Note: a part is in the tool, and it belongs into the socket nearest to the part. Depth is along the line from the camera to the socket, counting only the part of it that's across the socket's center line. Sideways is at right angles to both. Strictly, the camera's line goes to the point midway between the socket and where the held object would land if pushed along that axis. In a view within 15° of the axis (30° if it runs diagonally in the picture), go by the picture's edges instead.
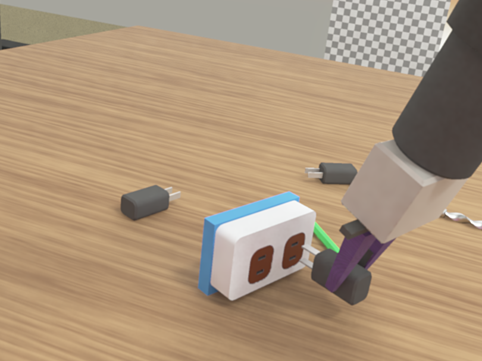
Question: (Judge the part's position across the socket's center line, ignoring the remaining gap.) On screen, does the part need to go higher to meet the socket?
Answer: No
